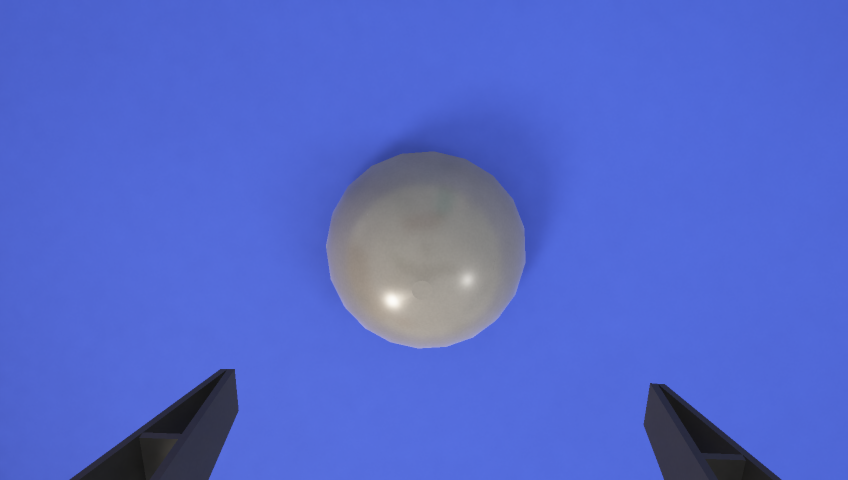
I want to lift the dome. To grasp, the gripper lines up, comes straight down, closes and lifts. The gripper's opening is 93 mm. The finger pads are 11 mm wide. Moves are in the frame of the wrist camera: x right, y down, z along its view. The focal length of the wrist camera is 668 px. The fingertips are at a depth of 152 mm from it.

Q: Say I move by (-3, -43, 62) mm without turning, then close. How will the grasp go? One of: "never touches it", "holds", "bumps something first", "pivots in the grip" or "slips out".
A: slips out

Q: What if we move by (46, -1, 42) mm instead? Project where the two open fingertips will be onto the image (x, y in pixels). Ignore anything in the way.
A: (434, 355) and (758, 366)

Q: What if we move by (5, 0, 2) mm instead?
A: (259, 388) and (664, 402)
